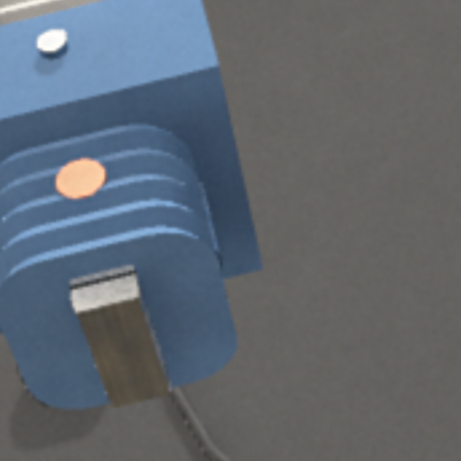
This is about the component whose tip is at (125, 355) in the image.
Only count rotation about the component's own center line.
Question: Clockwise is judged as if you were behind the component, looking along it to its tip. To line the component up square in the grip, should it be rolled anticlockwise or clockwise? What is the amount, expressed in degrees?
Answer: 7° clockwise
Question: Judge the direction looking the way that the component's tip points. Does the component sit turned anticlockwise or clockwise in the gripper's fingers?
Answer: Anticlockwise
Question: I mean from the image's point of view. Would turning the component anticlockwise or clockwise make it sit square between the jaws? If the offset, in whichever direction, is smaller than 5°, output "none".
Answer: Anticlockwise
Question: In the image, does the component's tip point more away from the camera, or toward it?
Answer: Toward
